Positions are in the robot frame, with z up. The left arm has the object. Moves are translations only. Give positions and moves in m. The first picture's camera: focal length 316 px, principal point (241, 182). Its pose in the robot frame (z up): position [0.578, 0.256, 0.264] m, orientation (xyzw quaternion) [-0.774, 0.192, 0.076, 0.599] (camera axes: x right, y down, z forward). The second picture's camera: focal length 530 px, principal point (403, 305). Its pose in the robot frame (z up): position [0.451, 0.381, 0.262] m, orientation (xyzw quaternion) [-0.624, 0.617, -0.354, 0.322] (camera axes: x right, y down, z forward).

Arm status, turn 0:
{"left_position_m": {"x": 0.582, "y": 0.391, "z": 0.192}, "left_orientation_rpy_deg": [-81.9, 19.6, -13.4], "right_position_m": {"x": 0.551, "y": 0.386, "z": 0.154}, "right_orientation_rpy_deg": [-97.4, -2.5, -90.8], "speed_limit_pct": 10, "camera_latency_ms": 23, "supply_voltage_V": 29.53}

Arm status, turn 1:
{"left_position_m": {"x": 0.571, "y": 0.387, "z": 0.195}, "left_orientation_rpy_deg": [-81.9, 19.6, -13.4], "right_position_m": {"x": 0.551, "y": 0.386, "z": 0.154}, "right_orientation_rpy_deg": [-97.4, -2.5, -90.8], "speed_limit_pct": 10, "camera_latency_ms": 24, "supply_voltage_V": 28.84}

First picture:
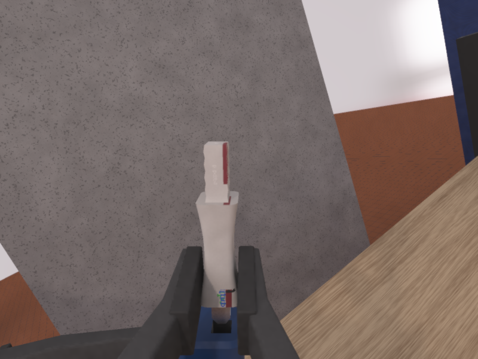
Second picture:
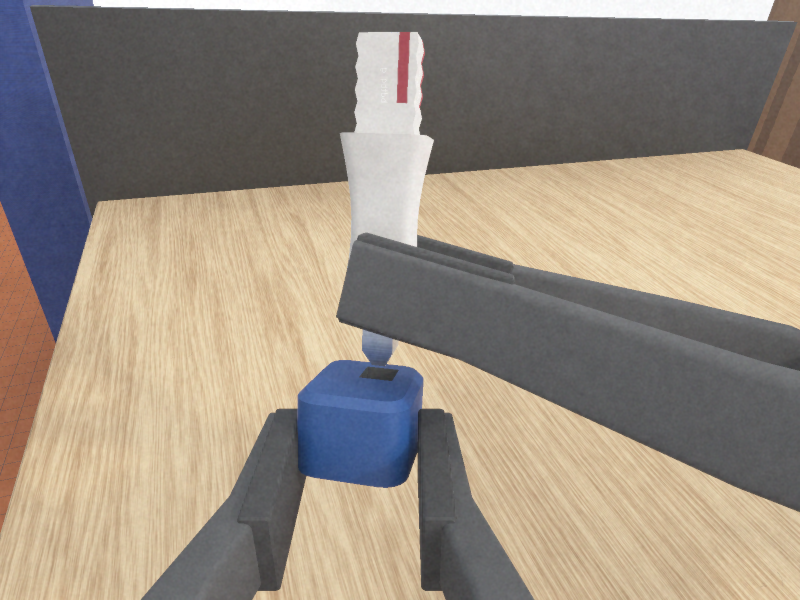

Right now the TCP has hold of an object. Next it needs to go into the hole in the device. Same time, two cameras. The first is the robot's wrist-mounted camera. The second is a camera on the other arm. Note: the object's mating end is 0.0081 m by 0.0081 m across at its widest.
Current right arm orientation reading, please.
[-97.4, -2.5, -90.8]

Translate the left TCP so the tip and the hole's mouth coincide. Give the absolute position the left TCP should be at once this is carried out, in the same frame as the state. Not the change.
{"x": 0.570, "y": 0.387, "z": 0.192}

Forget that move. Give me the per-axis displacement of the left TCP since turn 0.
{"x": -0.011, "y": -0.004, "z": 0.003}
